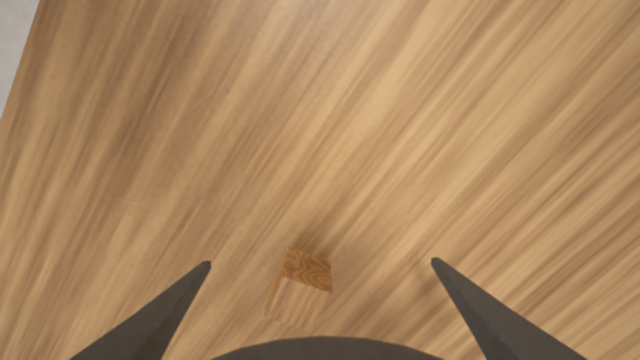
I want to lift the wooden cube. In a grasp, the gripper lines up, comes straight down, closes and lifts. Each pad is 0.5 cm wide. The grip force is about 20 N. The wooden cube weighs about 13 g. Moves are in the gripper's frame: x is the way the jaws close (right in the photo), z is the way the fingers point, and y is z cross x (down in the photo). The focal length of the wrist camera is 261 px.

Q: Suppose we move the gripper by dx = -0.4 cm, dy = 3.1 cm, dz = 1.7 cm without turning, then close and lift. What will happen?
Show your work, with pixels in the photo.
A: Open fingertips: (224, 292) and (406, 289)
Their height above the table: 1.7 cm
Way in: clear.
The fingers overlap it by 1.1 cm from their tips.
Width at the pads: 3.0 cm
Once gripped, the pads press on it about 20° from head-on.
Weight: about 13 g
Center of mass: (299, 287), 0.1 cm horizontally from the middle of where it's gripped
The pads can hold that.
Answer: It's held firmly, and lifts cleanly.

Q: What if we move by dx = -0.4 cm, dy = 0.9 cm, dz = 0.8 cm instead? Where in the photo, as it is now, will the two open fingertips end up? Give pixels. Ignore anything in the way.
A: (211, 270) and (414, 267)
